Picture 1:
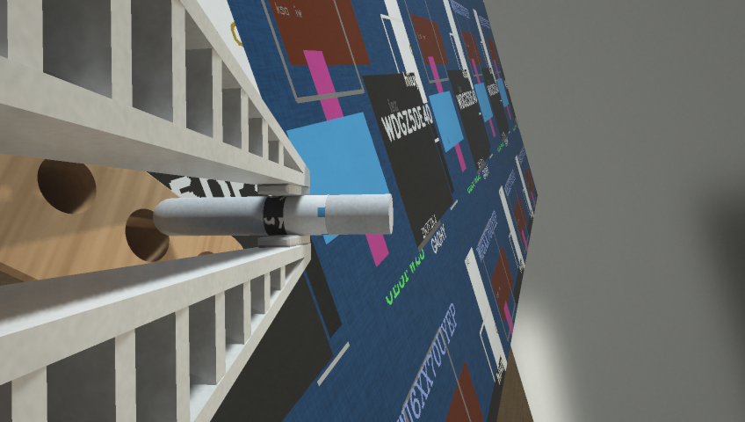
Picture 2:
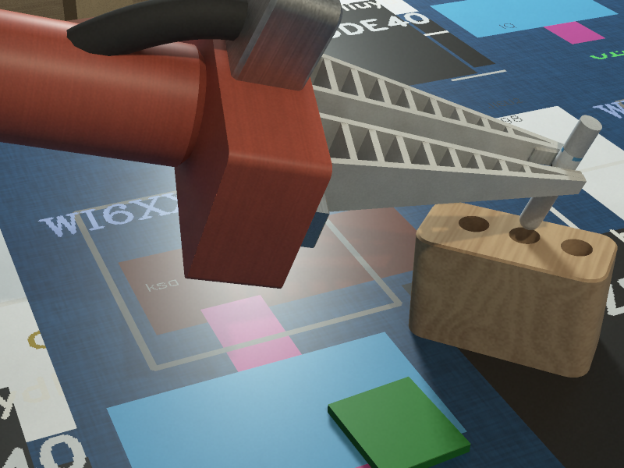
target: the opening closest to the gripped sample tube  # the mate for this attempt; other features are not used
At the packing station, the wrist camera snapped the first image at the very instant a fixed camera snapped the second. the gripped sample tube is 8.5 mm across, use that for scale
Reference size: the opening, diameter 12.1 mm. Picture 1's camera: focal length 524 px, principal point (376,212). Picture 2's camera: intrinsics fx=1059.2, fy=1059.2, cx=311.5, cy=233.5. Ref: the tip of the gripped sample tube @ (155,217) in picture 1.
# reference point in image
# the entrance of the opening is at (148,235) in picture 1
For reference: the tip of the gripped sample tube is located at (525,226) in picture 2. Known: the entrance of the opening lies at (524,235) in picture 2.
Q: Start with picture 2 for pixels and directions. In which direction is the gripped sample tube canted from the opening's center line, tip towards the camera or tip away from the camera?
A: Away

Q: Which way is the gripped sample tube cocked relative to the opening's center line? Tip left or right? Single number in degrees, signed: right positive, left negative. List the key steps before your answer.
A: Tip at (525,226)
50 mm back along its center line: (587,129)
If it were straight, that would be at (542,111)
The difference has a component of 46.3 px right
At about 2.81 px/mm, that's 46.3 / 2.81 = 16.5 mm
Its rear end leans asin(16.5 / 50) = 19° that way, so its tip points left
So: -19

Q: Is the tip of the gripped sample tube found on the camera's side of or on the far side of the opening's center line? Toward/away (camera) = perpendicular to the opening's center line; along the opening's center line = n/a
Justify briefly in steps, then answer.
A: Picture 2: tip at (525,226), opening at (524,235)
Picture 1: tip at (155,217), opening at (148,235)
Let g be the gap along the axis, d the offset away from picture 2's camera, and s the offset to the right in picture 2
s ≈ 0.0 mm
In picture 2 it looks 3.4 mm out along the axis: 0.85 g + 0.52 d = 3.4
In picture 1 it looks -3.3 mm across the axis (down is positive): -0.83 d + 0.56 s = -3.3
Solving: g = 1.6 mm, d = 4.0 mm
So: Far side

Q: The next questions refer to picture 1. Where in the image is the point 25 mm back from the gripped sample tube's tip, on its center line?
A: (262,215)

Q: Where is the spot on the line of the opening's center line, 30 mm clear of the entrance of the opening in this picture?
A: (256,202)

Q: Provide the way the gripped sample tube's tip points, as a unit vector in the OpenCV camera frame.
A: [-0.99, 0.01, 0.13]

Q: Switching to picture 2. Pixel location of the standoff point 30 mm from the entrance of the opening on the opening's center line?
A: (534,168)

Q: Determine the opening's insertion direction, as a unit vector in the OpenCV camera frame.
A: [-0.02, 0.84, 0.54]

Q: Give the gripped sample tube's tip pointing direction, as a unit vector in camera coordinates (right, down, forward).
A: [-0.31, 0.70, 0.64]

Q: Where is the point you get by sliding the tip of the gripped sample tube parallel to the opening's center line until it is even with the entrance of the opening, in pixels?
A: (525,230)

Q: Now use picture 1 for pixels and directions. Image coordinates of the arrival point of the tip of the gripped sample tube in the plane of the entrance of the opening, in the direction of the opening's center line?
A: (150,218)
